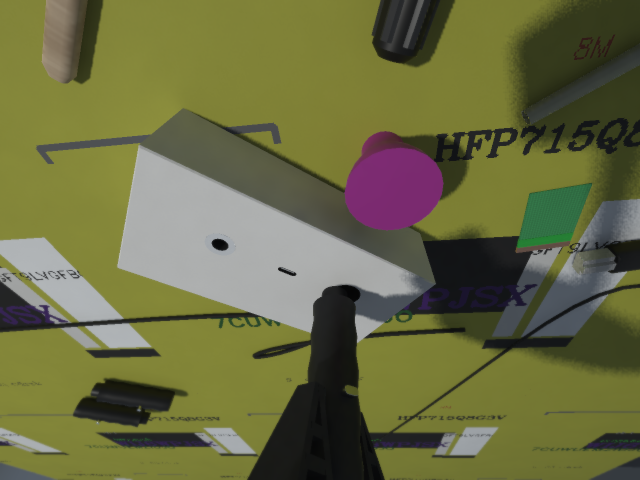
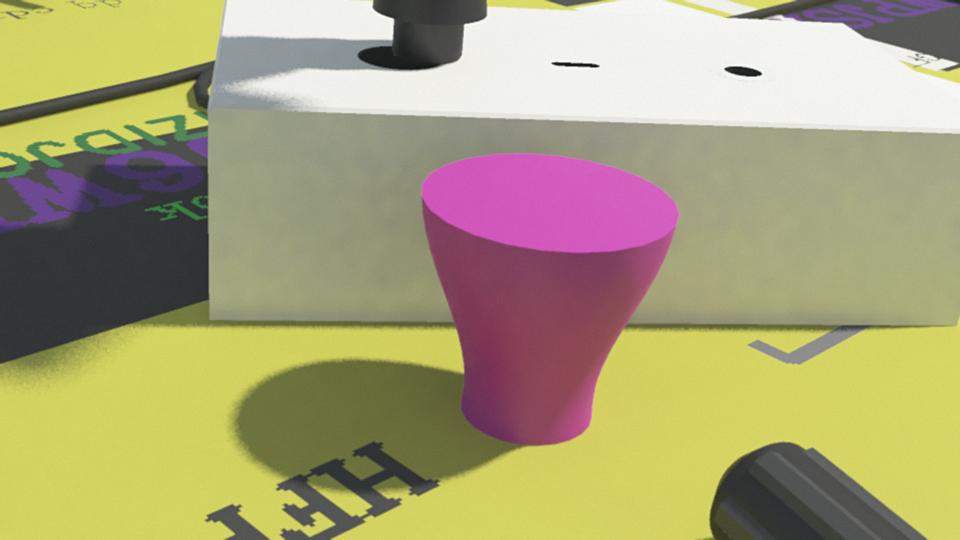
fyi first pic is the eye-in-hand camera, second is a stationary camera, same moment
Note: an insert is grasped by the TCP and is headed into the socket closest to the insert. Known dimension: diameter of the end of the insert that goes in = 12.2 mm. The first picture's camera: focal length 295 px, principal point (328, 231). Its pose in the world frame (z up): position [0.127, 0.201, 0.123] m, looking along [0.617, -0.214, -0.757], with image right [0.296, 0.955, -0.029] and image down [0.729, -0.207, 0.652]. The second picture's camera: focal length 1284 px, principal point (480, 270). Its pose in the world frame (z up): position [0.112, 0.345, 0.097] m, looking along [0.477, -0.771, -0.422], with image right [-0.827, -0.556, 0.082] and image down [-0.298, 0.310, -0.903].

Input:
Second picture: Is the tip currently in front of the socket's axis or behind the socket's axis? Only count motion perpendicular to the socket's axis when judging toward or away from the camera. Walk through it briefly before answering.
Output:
The second picture: tip at (426, 54), socket at (400, 57)
The first picture: tip at (334, 293), socket at (345, 294)
Let g be the gap along the axis, d the offset away from the second picture's camera, and s the offset to the right in the second picture
s ≈ 4.5 mm
In the second picture it looks 0.8 mm out along the axis: 0.96 g + 0.27 d = 0.8
In the first picture it looks -5.0 mm across the axis (right is positive): -0.64 d - 0.77 s = -5.0
Solving: g = 0.2 mm, d = 2.4 mm
Answer: Behind
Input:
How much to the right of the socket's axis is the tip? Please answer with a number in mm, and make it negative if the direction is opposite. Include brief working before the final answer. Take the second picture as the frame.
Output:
Tip at (426, 54), socket at (400, 57)
Gap along the axis ≈ 0.2 mm
Pushed straight in, it lands at (426, 55)
Its miss has a component of 26.3 px to the right
Scale that way ≈ 5.83 px/mm
Offset = 26.3 / 5.83 = 4.5 mm
Answer: 4.5
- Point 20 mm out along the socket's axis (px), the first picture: (345, 332)
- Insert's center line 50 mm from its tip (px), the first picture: (332, 410)
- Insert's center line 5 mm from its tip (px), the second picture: (428, 26)
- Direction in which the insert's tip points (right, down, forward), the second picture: [-0.08, 0.90, 0.42]
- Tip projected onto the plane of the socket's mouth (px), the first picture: (334, 293)
